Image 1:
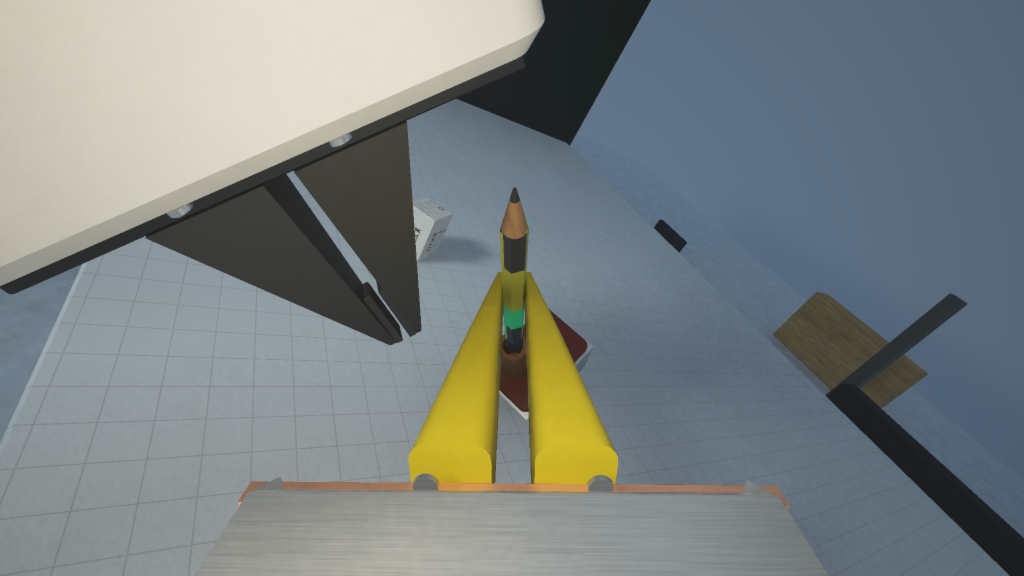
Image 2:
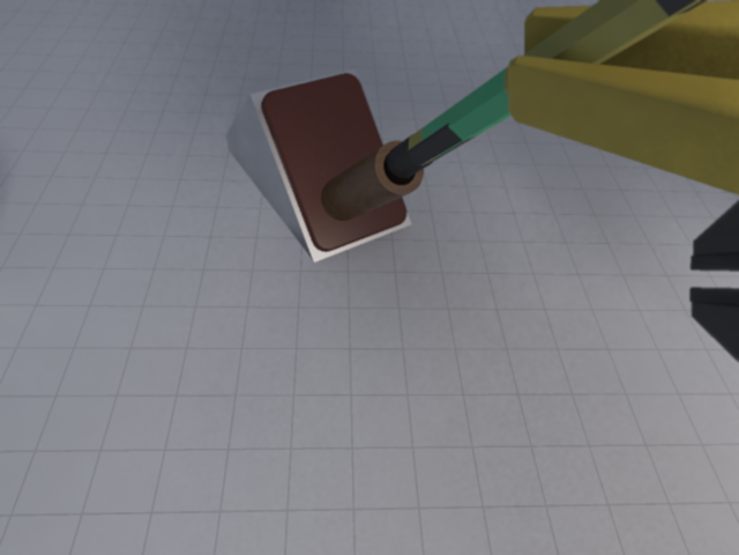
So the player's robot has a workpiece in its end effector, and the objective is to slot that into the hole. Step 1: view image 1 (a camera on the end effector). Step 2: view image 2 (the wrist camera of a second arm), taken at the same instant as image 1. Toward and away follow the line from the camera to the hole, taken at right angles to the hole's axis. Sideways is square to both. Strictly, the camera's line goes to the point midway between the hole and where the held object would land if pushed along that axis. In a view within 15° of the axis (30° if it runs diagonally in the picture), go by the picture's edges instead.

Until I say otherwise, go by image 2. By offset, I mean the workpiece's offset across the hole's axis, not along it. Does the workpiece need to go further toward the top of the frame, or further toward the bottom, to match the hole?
Further toward the bottom
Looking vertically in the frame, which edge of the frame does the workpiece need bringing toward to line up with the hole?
The bottom edge
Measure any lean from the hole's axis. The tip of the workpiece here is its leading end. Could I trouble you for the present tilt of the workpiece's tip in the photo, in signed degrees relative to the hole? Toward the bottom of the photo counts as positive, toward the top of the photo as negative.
+2.0°
